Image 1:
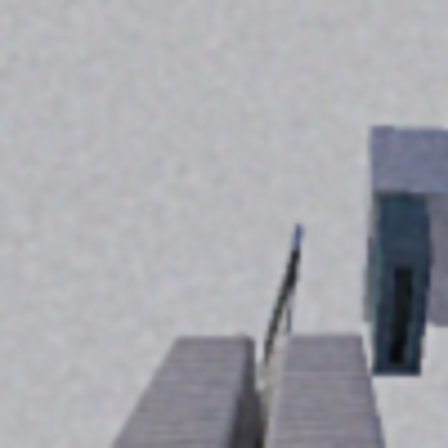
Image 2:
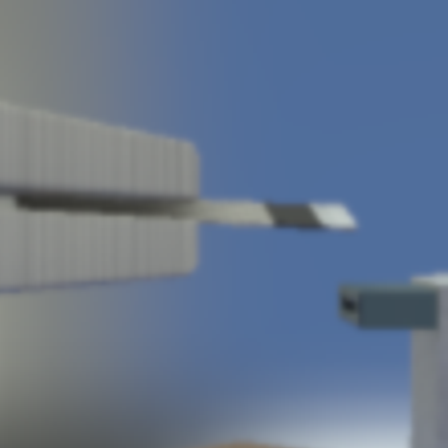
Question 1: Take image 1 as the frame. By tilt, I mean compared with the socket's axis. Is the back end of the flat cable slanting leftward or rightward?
It slants leftward.

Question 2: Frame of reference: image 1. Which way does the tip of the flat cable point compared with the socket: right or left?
Right

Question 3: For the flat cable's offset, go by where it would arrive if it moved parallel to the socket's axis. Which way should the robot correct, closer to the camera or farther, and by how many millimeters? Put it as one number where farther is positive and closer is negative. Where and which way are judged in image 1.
+6 mm

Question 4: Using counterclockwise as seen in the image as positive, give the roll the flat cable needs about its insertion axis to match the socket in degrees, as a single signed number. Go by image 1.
11

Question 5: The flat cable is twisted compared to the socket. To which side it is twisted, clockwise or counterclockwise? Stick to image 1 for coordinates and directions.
Clockwise

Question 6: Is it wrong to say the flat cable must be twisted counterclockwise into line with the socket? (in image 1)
No

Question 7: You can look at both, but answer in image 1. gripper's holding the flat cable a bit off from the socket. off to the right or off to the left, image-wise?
to the left

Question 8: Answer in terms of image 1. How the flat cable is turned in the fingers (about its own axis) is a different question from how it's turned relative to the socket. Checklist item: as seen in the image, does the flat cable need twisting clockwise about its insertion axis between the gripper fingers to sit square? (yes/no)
No

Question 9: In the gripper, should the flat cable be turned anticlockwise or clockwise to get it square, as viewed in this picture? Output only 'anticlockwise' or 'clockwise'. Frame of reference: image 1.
anticlockwise

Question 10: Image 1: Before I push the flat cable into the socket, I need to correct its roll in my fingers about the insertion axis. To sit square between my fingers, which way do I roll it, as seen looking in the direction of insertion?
Counterclockwise
